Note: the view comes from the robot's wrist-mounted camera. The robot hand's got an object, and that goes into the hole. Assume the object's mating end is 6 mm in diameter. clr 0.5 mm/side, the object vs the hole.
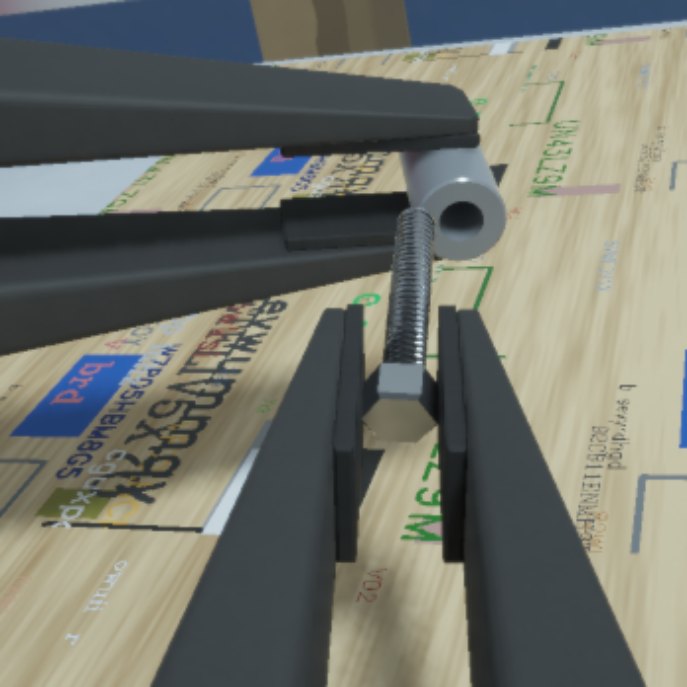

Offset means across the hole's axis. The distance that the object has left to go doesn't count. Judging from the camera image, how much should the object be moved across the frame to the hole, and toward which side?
7 mm toward the right
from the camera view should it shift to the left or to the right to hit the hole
to the right
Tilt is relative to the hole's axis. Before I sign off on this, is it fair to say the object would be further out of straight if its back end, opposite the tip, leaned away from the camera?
Yes
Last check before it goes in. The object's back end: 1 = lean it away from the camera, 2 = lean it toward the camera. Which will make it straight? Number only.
2
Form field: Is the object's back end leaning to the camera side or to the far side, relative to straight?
The back end leans 11° to the far side.
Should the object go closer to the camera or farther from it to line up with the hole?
Farther
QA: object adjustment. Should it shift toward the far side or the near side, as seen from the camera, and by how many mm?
Far side, 3 mm
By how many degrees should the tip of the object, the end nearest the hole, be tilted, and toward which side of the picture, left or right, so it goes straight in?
12° to the left
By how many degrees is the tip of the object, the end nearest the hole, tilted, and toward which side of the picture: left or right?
12° to the right
